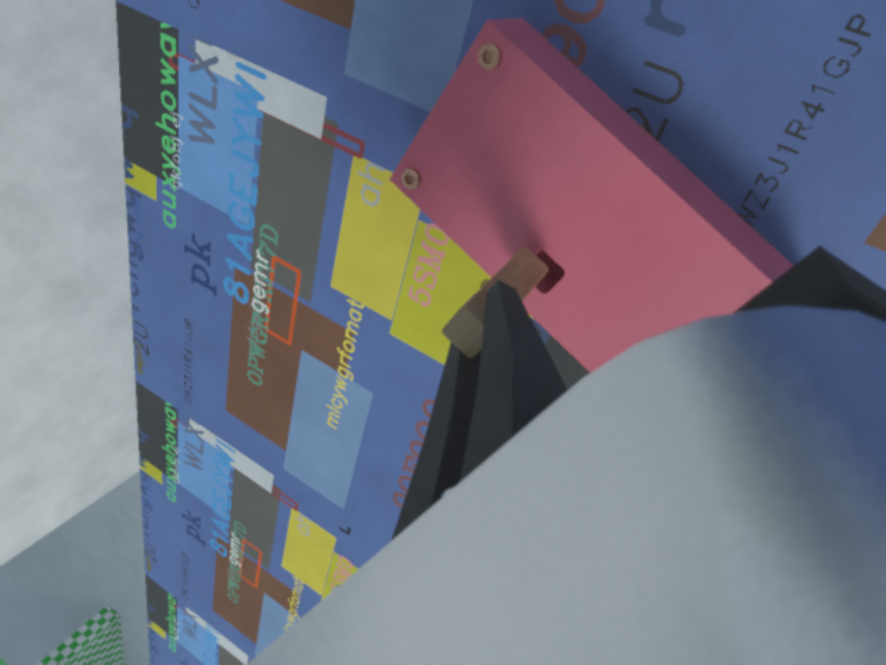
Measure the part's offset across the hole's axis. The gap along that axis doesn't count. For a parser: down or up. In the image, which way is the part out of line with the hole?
up
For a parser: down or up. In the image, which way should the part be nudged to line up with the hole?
down
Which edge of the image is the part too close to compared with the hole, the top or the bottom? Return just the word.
top
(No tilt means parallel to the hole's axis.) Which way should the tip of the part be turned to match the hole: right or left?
Right
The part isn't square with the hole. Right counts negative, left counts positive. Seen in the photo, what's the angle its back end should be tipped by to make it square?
3°
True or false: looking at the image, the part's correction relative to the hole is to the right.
True
